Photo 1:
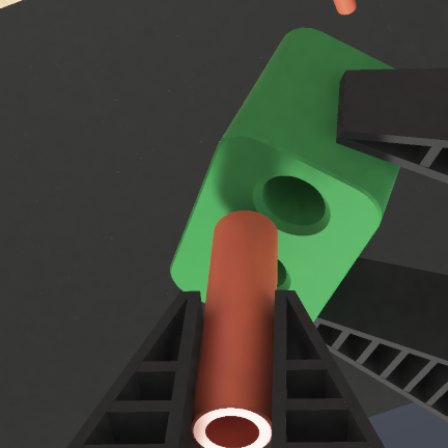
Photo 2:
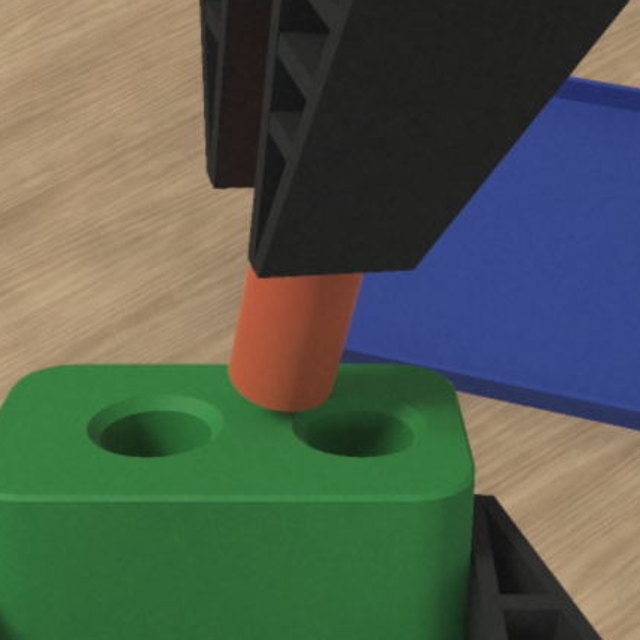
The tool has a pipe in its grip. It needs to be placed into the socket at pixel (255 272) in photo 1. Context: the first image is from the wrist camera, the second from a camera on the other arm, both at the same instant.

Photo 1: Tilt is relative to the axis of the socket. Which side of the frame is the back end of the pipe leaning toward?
Right

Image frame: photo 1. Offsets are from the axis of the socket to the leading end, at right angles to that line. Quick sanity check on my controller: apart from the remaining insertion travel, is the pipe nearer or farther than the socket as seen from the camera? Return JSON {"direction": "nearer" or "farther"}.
{"direction": "nearer"}

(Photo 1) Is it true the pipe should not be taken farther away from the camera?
No

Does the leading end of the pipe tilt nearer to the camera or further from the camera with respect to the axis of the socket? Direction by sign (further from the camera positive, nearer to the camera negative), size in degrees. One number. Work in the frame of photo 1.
11

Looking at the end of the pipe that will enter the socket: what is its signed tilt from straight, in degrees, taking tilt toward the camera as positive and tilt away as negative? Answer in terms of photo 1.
-11°
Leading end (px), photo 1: (245, 235)
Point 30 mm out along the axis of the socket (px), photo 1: (201, 386)
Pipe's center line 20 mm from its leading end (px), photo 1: (240, 308)
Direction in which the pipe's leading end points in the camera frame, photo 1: [0.00, -0.61, 0.79]
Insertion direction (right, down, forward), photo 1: [0.31, -0.65, 0.70]
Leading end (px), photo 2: (281, 375)
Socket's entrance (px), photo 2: (155, 424)
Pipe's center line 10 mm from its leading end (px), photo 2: (296, 311)
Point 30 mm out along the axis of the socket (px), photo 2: (142, 179)
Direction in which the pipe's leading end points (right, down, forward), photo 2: [-0.20, 0.78, 0.60]
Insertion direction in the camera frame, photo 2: [0.00, 0.93, 0.37]
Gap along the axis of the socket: 4 mm
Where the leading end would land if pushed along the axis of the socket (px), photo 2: (281, 404)
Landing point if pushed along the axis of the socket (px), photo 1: (252, 221)

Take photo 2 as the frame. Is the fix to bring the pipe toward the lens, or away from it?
Toward the lens, 4 mm.

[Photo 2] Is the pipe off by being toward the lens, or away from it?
Away from the lens, 4 mm.

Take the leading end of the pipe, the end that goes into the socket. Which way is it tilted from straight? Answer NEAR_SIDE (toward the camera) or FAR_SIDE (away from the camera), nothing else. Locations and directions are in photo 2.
FAR_SIDE
